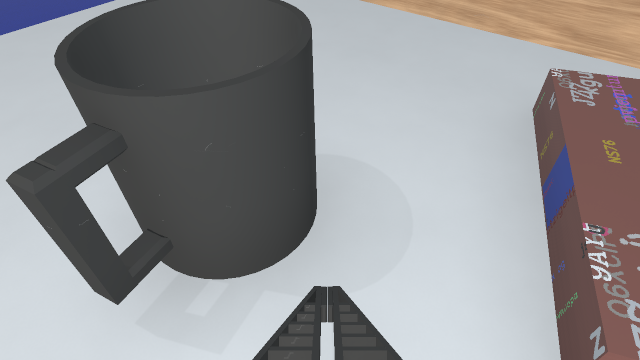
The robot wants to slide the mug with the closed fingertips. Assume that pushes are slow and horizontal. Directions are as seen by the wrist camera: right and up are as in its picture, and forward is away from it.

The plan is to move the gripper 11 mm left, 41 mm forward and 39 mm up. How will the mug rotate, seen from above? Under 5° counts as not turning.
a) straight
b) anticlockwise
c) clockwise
b

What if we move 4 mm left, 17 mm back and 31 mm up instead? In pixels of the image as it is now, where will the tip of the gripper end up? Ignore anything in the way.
[316, 212]

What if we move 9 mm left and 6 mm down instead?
[303, 310]

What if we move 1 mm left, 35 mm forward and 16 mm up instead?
[324, 237]

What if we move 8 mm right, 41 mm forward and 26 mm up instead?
[343, 214]

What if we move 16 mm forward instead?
[326, 281]
